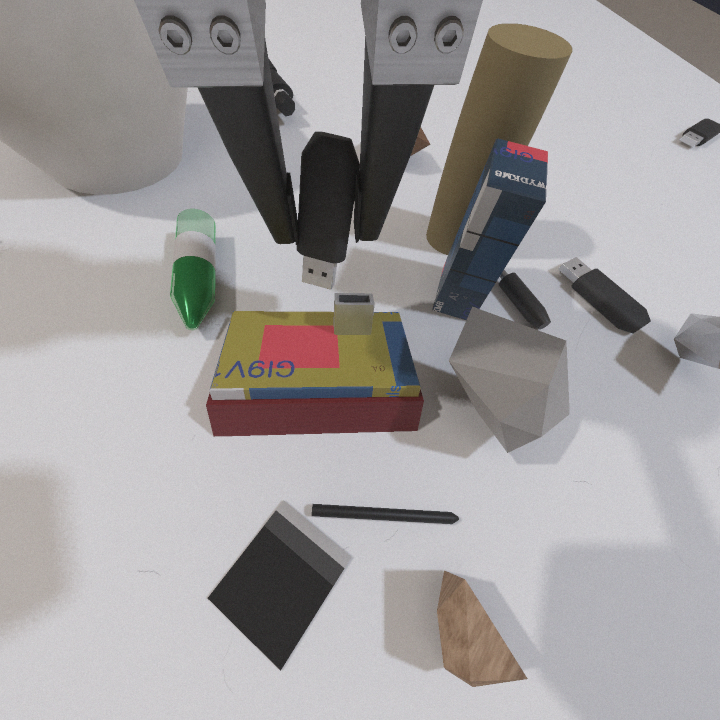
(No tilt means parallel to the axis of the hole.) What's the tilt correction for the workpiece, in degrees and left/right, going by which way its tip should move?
5° right

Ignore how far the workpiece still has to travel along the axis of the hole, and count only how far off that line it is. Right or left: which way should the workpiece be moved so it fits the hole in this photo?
right

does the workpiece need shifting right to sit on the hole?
yes

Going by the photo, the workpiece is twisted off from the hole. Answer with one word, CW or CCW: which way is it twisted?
CW

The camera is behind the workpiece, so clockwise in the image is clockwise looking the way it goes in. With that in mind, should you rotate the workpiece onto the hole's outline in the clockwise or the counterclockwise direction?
Rotate it in the counterclockwise direction.

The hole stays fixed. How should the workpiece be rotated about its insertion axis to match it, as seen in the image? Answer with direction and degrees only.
counterclockwise 19 degrees

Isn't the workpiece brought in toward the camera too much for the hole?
Yes

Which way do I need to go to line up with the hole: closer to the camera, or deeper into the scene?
Deeper into the scene.

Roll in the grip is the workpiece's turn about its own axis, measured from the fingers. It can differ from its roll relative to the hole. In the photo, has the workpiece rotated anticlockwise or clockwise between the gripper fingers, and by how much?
It has rotated 19° clockwise between the fingers.

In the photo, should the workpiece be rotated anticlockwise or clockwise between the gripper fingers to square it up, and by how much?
It should be rotated 19° anticlockwise between the fingers.
